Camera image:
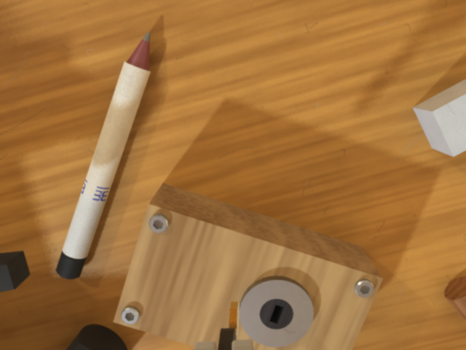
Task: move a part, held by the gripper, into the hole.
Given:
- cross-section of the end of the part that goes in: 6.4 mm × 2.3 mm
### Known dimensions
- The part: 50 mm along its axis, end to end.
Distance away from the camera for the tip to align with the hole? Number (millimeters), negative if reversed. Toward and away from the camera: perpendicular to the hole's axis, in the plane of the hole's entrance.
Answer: 14.5
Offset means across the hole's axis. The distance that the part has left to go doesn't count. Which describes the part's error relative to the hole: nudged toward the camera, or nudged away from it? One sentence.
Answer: It's nudged toward the camera.
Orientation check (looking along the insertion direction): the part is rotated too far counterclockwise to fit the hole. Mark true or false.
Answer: True
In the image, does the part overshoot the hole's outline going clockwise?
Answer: No.
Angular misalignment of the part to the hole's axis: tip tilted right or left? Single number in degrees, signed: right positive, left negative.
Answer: 2
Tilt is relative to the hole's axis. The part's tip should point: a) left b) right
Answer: a
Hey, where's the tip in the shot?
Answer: (235, 304)
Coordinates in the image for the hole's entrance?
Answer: (276, 314)
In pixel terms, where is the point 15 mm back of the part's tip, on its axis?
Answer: (233, 329)
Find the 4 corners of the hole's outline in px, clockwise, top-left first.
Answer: (275, 304), (283, 307), (277, 323), (269, 321)
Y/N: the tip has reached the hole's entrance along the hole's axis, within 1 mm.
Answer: No
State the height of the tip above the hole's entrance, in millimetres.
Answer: 17.1
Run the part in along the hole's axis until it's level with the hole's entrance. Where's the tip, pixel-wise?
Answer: (235, 280)
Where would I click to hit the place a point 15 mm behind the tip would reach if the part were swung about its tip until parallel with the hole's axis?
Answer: (235, 330)
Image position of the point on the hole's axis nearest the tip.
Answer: (280, 341)
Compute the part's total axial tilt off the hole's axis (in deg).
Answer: 2
